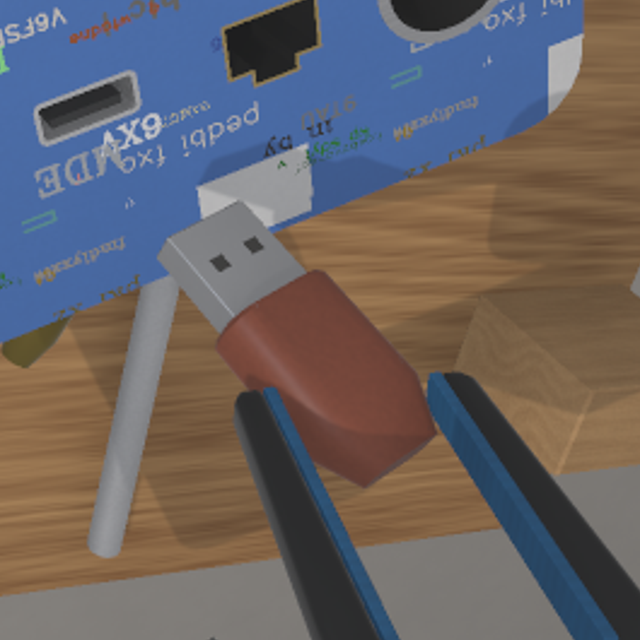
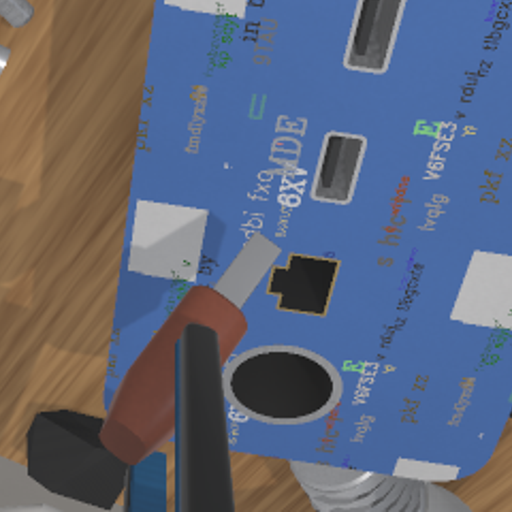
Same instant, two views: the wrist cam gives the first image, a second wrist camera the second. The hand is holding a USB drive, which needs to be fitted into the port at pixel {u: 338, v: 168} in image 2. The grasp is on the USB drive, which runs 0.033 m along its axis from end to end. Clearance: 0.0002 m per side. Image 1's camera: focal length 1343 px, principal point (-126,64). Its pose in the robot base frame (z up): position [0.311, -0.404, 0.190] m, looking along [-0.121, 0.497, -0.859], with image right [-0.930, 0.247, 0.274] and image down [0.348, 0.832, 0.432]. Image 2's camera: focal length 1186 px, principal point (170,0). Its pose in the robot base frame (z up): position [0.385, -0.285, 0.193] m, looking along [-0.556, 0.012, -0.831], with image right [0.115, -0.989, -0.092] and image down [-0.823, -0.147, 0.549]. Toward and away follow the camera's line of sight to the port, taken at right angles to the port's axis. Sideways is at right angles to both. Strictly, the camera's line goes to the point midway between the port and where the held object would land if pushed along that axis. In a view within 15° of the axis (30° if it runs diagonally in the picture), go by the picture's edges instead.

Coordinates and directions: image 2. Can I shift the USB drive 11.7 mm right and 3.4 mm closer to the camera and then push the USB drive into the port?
Not yet. Swing the USB drive's rear end 29 deg right and 7 deg closer to the camera, pivoting on its tip. Turn it 13 deg counterclockwise, as seen from its rear end. Then make that move, and slide it straight in.
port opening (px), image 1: (87,108)
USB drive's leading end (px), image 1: (198,227)
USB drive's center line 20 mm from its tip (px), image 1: (316,363)
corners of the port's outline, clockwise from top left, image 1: (37,109), (130,74), (136,106), (45,142)
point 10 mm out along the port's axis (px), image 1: (122,147)
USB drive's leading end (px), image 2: (257,257)
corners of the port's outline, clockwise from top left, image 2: (329,134), (363,139), (346,201), (314,196)
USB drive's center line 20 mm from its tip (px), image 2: (179,364)
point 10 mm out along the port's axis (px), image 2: (340,215)
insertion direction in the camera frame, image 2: [0.09, -0.55, 0.83]
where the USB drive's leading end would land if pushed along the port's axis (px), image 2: (260,184)
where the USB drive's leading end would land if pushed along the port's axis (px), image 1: (140,163)
